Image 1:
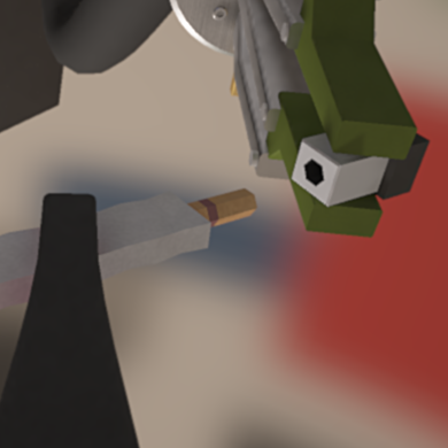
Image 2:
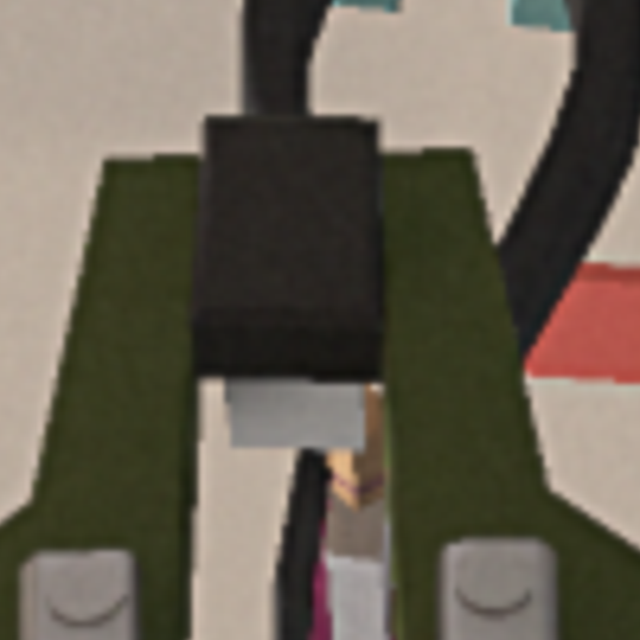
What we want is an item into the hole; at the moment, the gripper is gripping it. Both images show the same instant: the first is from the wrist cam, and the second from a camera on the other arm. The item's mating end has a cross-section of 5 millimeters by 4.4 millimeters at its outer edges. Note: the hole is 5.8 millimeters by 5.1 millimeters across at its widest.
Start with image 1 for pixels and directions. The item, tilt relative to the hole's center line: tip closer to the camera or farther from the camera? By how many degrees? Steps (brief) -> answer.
Tip at (248, 201)
30 mm back along its center line: (103, 242)
If it were straight, that would be at (102, 242)
The difference has a component of 1.0 px closer to the camera
At about 2.65 px/mm, that's 1.0 / 2.65 = 0.4 mm
Its tail end leans asin(0.4 / 30) = 1° that way, so its tip points farther from the camera
Answer: 1 deg farther
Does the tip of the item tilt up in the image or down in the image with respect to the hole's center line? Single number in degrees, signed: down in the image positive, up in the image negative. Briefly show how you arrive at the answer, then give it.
Tip at (248, 201)
30 mm back along its center line: (103, 242)
If it were straight, that would be at (102, 242)
The difference has a component of 0.0 px down in the image
At about 6.26 px/mm, that's 0.0 / 6.26 = 0.0 mm
Its tail end leans asin(0.0 / 30) = 0° that way
Answer: 0
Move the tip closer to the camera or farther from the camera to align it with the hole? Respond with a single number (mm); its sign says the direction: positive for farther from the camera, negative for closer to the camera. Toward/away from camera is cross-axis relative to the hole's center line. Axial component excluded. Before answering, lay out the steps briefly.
Image 1: tip at (248, 201), hole at (313, 172)
Image 2: tip at (354, 409), hole at (301, 369)
Let g be the gap along the axis, d the offset away from image 1's camera, and s the offset downward in image 1
s ≈ 1.9 mm
In image 1 it looks 12.2 mm out along the axis: 0.73 g + 0.68 d - 0.01 s = 12.2
In image 2 it looks 4.1 mm across the axis (right is positive): -0.78 d - 0.62 s = 4.1
Solving: g = 23.0 mm, d = -6.8 mm
Answer: 6.8
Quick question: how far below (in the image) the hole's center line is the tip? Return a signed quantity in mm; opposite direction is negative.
1.9
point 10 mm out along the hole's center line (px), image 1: (275, 182)
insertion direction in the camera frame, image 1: [0.89, -0.19, 0.41]
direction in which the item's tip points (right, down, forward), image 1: [0.89, -0.19, 0.42]
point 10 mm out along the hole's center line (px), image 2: (306, 427)
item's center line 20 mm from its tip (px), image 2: (363, 508)
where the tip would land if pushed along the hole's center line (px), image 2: (346, 277)
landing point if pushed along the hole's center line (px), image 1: (341, 175)
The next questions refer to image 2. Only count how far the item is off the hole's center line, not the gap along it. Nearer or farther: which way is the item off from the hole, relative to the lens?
Farther
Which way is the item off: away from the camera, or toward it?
away
